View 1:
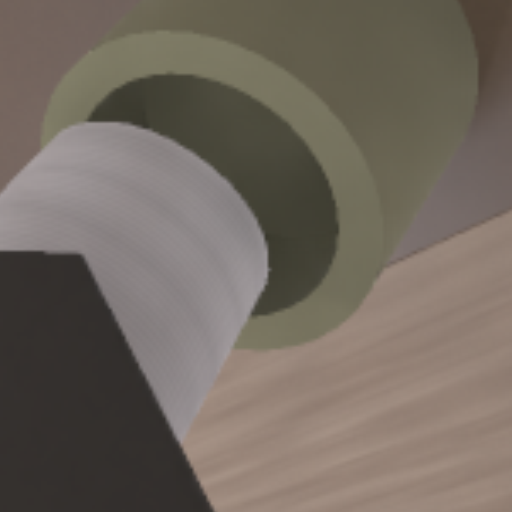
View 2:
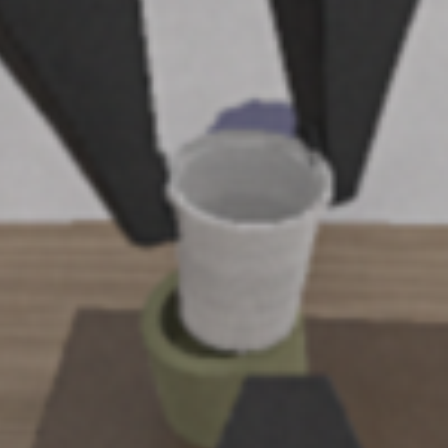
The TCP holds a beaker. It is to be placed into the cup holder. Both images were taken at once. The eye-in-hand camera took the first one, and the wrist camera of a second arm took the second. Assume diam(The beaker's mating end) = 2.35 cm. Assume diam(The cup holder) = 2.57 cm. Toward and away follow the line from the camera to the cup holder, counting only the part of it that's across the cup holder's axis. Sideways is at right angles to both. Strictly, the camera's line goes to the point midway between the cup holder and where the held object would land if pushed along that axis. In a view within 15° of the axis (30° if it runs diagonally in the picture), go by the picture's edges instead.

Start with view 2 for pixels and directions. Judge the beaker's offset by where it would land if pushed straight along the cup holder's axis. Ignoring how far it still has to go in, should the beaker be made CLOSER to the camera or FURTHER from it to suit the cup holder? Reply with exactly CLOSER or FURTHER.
FURTHER
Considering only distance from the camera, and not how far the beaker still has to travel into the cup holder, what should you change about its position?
Move it farther from the camera
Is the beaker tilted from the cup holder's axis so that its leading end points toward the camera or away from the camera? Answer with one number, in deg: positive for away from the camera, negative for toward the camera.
-3
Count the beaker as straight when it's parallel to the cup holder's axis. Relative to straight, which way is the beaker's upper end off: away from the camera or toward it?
Its upper end is off away from the camera.
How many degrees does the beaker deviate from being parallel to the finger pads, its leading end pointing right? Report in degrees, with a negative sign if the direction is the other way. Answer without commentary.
0
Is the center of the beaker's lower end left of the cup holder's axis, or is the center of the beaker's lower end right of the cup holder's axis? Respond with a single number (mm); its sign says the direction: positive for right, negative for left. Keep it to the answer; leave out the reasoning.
4
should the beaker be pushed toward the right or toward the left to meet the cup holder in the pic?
toward the left
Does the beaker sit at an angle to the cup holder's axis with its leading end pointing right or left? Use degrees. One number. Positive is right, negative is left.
-10
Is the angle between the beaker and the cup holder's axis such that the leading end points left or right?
Left
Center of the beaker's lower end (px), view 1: (150, 223)
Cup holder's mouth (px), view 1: (201, 201)
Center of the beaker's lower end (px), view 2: (238, 310)
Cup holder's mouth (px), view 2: (220, 312)
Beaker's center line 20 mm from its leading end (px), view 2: (244, 234)
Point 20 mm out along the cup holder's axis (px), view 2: (207, 243)
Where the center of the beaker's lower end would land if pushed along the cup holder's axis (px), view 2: (239, 317)
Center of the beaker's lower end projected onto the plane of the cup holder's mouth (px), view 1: (161, 209)
